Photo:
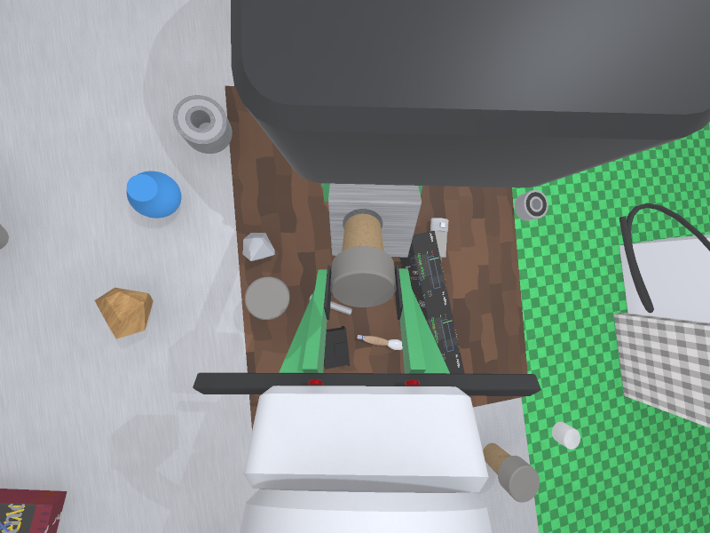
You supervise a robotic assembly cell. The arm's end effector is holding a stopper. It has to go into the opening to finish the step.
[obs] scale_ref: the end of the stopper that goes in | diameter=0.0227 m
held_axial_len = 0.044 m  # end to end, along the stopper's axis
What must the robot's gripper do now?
It's lined up and straight, so guide it straight in.
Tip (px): [362, 227]
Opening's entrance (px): [362, 224]
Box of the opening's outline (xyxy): [342, 208, 382, 238]
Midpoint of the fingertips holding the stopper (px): [362, 272]
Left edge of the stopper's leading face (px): [344, 227]
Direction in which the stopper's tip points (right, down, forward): [0.01, -0.79, 0.62]
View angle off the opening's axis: 43.2 degrees
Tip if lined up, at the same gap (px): [362, 227]
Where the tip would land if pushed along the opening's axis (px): [362, 224]
